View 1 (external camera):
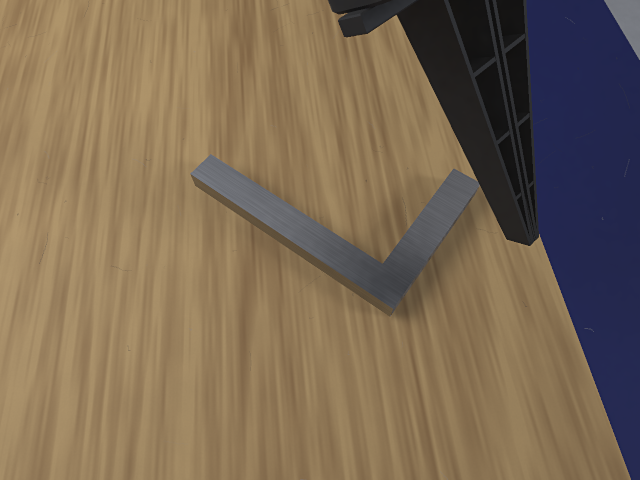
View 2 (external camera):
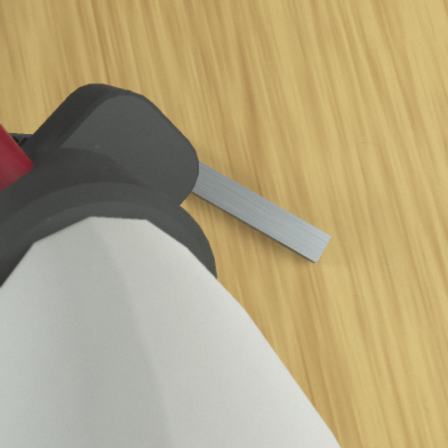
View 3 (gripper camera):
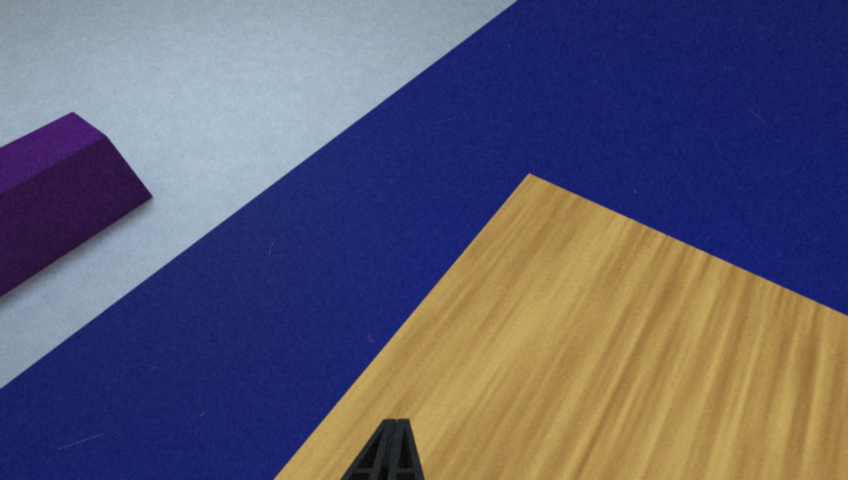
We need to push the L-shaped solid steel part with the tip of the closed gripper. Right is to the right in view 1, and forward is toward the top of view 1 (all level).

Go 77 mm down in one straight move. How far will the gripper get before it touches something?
About 49 mm
